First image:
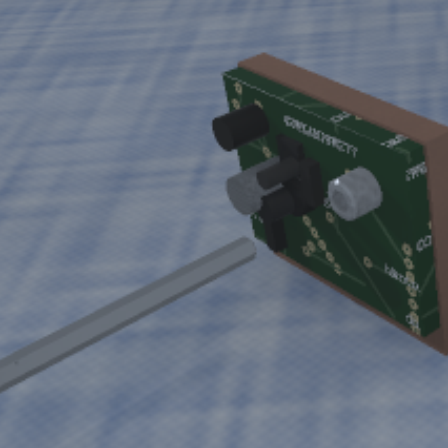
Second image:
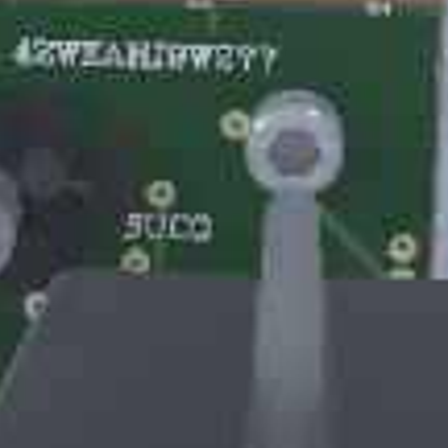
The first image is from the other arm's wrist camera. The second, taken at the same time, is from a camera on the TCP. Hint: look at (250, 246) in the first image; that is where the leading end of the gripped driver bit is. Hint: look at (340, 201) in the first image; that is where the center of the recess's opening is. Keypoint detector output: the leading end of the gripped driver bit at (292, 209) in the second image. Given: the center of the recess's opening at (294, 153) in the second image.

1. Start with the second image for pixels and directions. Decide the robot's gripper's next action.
It's lined up and straight, so guide it straight in.
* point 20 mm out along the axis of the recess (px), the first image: (221, 262)
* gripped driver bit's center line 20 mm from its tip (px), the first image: (113, 317)
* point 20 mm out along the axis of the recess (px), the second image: (291, 231)
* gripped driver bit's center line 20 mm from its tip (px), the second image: (290, 300)
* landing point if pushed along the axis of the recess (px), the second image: (294, 151)
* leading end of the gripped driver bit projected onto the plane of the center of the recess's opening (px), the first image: (340, 200)
